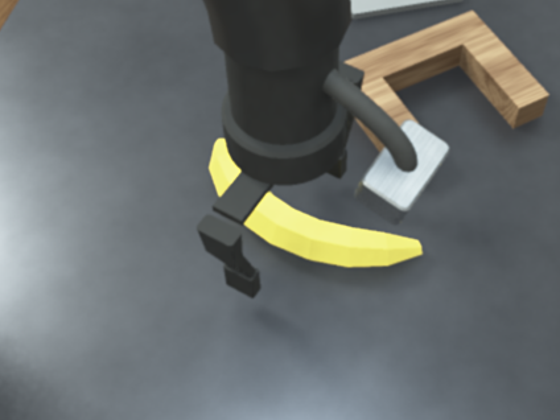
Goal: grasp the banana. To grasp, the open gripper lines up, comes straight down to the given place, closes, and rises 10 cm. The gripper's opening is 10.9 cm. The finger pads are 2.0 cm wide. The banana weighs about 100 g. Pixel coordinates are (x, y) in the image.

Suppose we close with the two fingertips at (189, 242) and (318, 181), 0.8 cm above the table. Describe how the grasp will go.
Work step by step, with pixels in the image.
Way in: clear.
The fingers overlap it by 2.1 cm from their tips.
Width at the pads: 3.7 cm
Once gripped, the pads press on it about 5° from head-on.
Weight: about 100 g
Center of mass: (292, 218), 2.8 cm horizontally from the middle of where it's gripped
The pads can hold that.
Answer: It's held firmly, and lifts cleanly.
